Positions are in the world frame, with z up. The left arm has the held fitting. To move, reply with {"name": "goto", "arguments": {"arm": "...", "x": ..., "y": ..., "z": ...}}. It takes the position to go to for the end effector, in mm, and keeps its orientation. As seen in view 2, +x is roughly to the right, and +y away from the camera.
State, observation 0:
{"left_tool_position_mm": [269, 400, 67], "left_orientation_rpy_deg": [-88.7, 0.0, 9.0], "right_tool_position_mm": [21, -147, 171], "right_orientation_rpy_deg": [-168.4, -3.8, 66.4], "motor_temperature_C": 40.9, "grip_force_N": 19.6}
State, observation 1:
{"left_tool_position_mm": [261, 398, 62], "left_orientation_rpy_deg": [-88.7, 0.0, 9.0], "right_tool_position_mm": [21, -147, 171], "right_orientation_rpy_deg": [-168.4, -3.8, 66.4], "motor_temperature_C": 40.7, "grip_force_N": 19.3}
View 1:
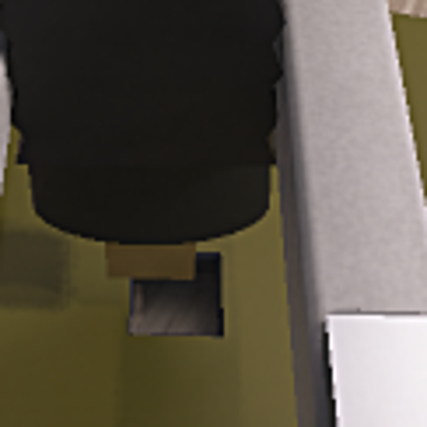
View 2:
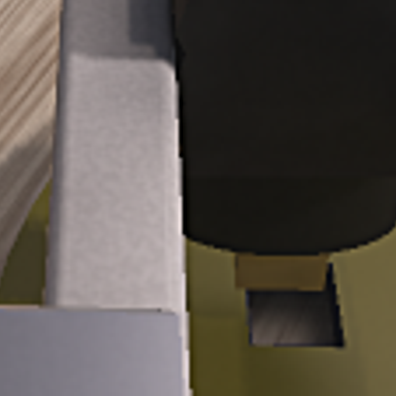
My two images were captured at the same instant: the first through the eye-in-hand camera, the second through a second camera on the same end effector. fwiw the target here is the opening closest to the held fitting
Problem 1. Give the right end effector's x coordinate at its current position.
21

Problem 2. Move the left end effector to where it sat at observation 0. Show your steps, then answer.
Now at [261, 398, 62]
Move by [8, 2, 5]
x: 261 + 8 = 269
y: 398 + 2 = 400
z: 62 + 5 = 67
Answer: {"name": "goto", "arguments": {"arm": "left", "x": 269, "y": 400, "z": 67}}

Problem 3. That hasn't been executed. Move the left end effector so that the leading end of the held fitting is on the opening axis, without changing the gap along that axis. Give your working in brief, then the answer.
Now at [261, 398, 62]
Move by [3, 1, 0]
x: 261 + 3 = 264
y: 398 + 1 = 399
z: 62 + 0 = 62
Answer: {"name": "goto", "arguments": {"arm": "left", "x": 264, "y": 399, "z": 62}}
